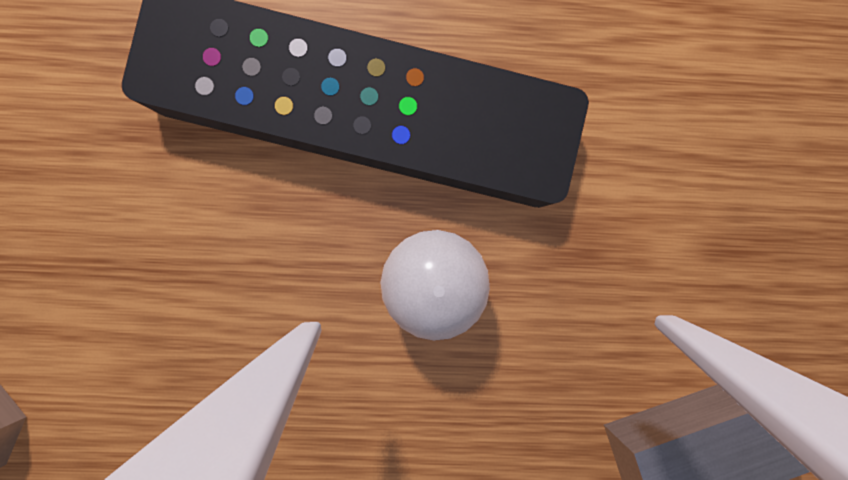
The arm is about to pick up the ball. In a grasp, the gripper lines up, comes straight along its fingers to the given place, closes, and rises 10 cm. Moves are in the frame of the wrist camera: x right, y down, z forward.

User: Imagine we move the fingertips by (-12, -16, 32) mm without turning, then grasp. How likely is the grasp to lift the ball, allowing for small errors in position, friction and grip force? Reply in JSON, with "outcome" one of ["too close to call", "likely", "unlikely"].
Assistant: {"outcome": "too close to call"}

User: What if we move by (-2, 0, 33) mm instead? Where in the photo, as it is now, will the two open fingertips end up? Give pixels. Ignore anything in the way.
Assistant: (338, 307) and (596, 302)
